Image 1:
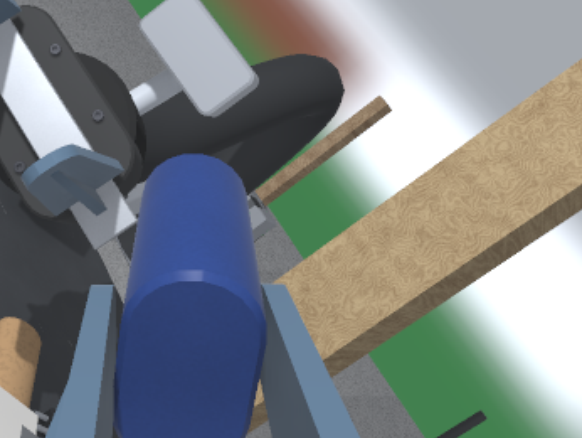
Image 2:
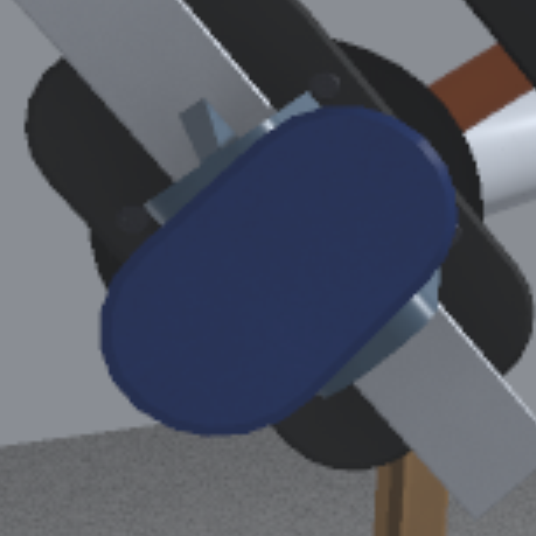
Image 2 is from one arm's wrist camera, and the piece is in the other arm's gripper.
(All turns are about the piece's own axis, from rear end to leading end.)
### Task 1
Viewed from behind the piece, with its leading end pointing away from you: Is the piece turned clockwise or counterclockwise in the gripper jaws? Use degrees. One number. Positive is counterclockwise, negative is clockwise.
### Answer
-7.3

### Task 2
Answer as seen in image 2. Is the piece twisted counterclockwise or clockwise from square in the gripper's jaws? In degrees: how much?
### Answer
Counterclockwise, 7.3 degrees

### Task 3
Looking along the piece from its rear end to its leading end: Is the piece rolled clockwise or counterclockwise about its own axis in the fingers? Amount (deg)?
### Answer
Clockwise, 7.3 degrees

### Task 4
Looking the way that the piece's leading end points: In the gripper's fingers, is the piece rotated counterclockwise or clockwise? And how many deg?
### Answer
Clockwise, 7.3 degrees
